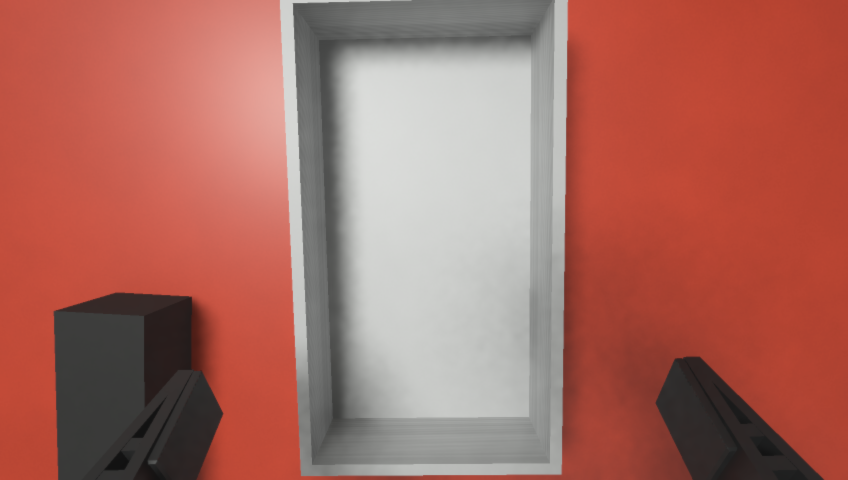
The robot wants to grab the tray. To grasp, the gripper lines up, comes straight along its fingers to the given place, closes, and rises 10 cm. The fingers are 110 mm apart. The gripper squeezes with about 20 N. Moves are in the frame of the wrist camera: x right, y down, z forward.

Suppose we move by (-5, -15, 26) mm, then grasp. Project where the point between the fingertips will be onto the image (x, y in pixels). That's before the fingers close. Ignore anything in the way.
(417, 309)

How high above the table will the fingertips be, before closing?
48 mm

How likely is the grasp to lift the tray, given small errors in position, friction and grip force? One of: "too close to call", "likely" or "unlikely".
unlikely
